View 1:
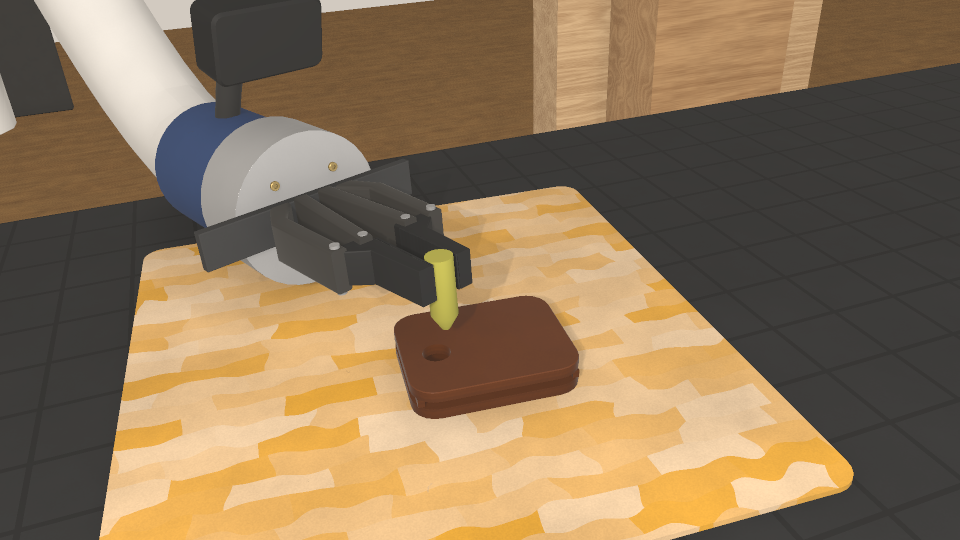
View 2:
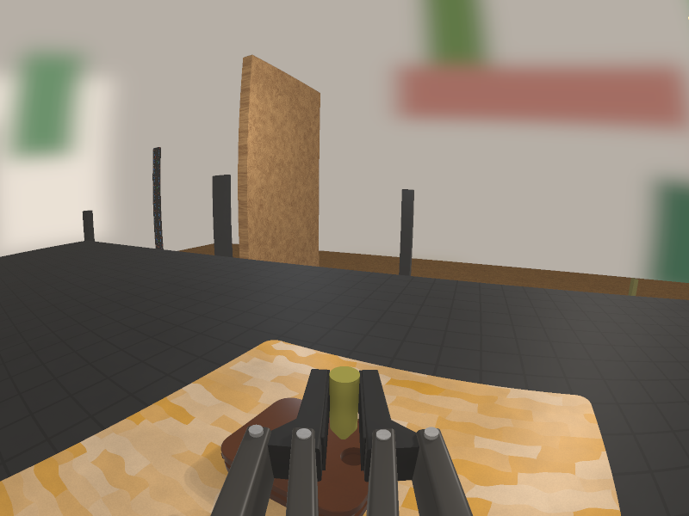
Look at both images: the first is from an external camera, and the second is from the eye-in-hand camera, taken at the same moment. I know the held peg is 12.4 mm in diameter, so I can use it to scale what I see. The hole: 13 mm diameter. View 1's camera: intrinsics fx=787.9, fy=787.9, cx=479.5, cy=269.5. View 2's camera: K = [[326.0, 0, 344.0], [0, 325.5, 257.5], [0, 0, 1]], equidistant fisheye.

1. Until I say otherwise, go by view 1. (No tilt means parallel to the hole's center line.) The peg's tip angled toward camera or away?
toward

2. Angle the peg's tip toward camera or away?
away

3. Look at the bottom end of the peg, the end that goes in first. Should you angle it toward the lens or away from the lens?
away

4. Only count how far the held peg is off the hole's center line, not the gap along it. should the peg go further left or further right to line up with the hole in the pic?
further left

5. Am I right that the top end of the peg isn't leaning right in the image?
Yes

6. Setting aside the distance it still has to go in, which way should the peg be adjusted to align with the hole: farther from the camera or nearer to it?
Nearer

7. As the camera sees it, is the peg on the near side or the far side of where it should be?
the far side

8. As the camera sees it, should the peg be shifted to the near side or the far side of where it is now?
the near side
